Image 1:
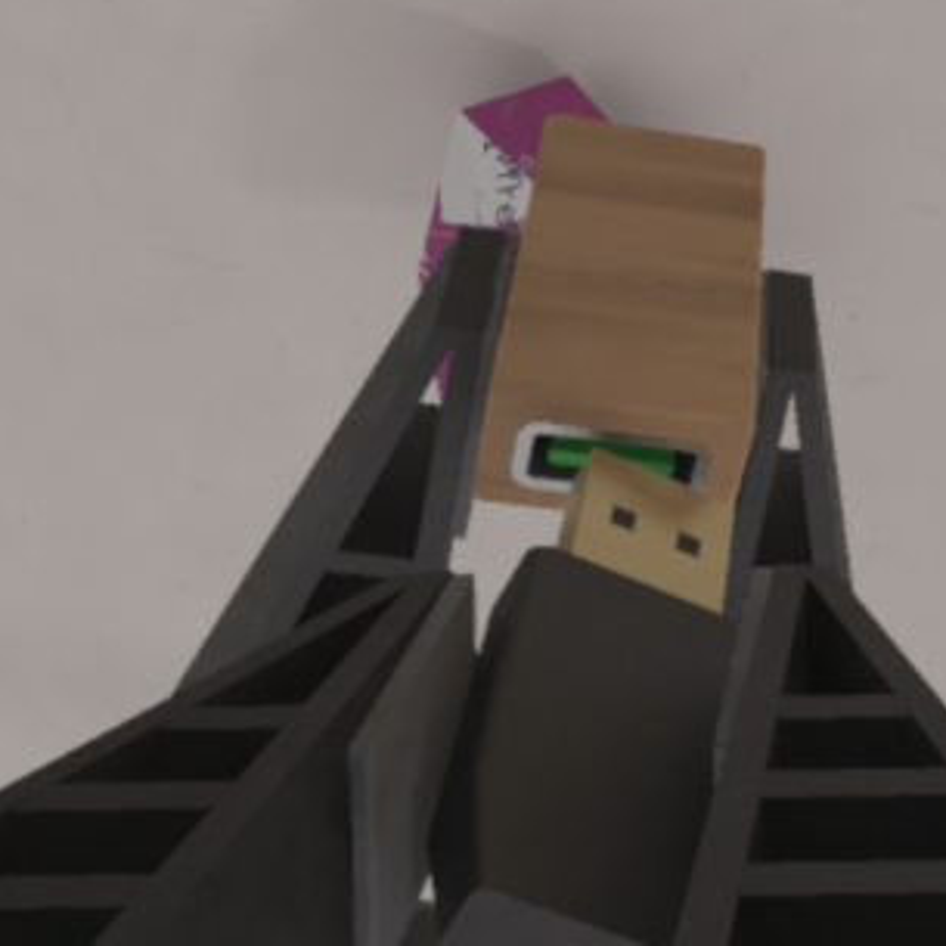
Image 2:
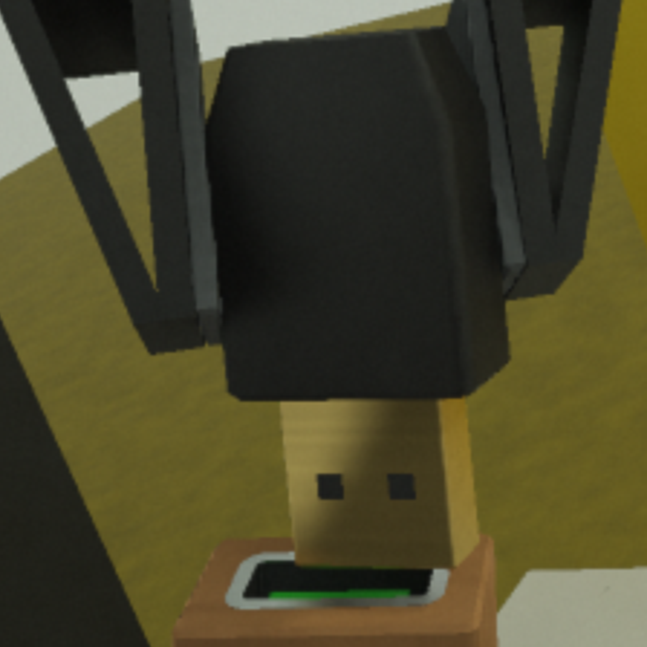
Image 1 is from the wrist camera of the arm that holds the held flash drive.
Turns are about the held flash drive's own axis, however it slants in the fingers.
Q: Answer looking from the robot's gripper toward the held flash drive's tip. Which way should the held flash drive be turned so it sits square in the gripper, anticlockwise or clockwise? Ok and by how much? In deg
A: 30° anticlockwise
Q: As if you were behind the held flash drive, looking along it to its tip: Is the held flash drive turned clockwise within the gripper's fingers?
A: yes
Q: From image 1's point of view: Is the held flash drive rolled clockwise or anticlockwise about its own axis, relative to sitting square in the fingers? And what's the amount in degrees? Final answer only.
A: 30° clockwise
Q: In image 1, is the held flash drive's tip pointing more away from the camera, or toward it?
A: away
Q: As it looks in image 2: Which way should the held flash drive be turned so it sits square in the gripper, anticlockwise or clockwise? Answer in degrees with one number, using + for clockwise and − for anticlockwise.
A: -30
